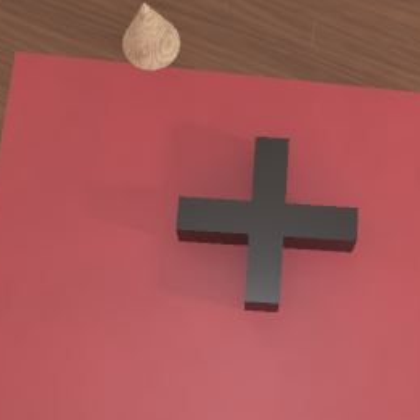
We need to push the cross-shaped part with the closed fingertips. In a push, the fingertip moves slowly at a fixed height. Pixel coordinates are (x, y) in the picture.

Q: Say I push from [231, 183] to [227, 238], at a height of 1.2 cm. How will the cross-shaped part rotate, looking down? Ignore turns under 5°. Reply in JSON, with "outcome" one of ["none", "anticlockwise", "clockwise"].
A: {"outcome": "anticlockwise"}
